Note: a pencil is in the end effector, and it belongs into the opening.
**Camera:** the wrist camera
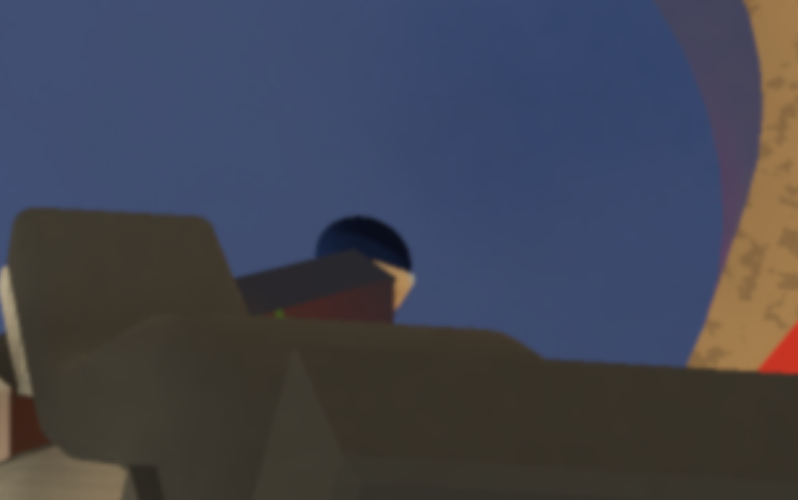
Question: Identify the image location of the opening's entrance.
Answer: (362, 259)
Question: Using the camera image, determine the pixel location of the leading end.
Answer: (410, 278)
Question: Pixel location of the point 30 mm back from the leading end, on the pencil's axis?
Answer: (308, 308)
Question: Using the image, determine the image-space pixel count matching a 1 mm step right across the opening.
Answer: 8.5
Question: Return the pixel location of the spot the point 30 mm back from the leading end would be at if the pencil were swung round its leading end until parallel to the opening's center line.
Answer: (334, 379)
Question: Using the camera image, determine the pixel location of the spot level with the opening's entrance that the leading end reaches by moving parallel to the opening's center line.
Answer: (430, 252)
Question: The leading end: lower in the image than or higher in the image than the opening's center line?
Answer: higher
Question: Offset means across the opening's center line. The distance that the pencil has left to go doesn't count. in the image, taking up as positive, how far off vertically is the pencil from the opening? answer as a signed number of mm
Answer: +3.0 mm
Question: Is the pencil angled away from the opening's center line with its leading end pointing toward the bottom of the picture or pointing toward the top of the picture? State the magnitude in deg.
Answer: down, 12.8°
